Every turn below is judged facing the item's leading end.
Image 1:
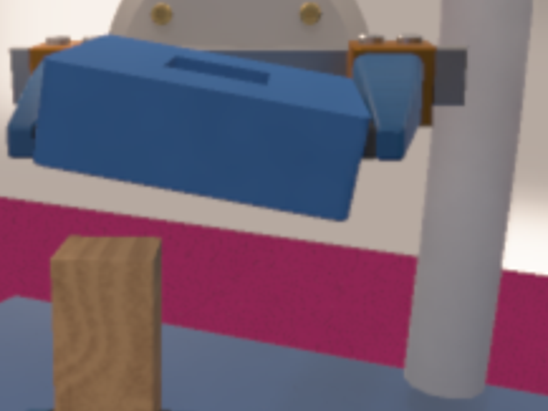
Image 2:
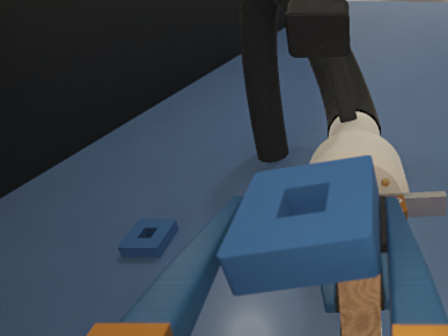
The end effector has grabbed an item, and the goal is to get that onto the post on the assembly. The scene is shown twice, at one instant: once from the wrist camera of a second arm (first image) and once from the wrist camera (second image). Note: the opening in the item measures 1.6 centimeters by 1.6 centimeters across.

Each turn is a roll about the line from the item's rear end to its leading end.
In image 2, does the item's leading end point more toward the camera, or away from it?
away
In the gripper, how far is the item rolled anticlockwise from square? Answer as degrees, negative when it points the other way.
0
